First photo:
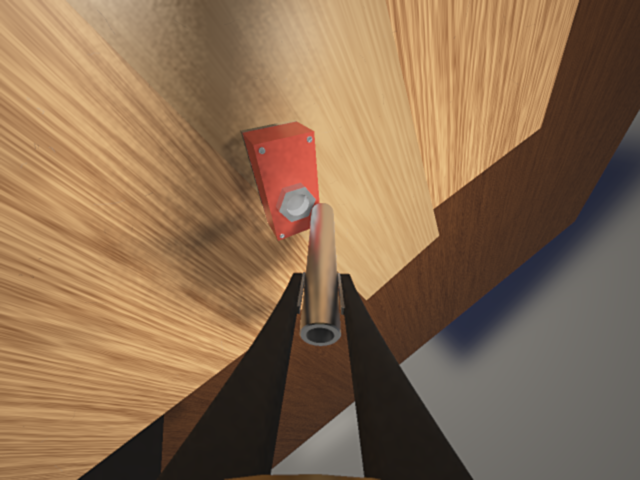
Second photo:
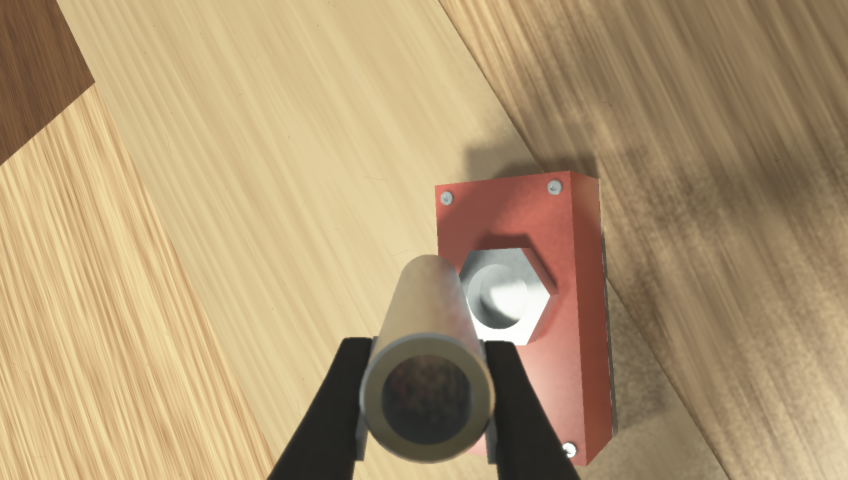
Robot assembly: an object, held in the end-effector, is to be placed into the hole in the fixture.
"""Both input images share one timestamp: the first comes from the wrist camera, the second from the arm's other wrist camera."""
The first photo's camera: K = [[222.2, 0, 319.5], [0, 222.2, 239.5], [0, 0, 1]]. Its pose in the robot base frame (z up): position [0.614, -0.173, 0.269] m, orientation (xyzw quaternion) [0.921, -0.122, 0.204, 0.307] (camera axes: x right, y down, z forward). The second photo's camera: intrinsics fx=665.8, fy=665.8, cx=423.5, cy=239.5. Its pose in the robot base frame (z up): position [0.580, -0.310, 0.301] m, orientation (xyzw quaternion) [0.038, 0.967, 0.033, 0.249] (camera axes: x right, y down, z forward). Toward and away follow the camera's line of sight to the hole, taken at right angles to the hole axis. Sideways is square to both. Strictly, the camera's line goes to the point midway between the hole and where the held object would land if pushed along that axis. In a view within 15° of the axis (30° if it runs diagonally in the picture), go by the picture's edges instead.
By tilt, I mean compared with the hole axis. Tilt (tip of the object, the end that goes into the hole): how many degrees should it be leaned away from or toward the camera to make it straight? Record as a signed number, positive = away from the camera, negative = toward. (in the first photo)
-20°
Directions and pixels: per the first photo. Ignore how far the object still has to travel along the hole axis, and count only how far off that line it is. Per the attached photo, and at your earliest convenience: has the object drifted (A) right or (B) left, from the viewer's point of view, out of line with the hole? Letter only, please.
A
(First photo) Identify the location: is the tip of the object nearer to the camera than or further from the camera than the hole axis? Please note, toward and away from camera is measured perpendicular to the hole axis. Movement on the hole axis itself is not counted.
further
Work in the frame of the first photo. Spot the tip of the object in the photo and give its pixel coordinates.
[322, 212]
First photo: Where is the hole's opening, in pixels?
[298, 205]
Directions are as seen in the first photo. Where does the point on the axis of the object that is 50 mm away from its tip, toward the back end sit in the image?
[321, 244]
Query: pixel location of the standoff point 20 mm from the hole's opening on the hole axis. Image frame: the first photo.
[306, 215]
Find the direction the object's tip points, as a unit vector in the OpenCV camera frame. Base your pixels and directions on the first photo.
[0.02, -0.60, 0.80]
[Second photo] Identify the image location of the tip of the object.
[429, 284]
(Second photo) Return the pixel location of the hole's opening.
[497, 296]
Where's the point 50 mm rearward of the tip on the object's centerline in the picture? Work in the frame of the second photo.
[428, 311]
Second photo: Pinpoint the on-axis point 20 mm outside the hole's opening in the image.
[473, 301]
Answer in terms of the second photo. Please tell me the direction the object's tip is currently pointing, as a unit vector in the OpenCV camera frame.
[0.01, -0.08, 1.00]
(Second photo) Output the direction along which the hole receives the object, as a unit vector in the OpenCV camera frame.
[0.48, 0.00, 0.87]
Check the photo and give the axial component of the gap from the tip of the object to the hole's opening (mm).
16.6 mm
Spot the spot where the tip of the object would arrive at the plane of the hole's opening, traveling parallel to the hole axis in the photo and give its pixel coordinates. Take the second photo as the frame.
[451, 282]
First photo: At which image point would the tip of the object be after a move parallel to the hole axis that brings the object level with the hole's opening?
[314, 204]
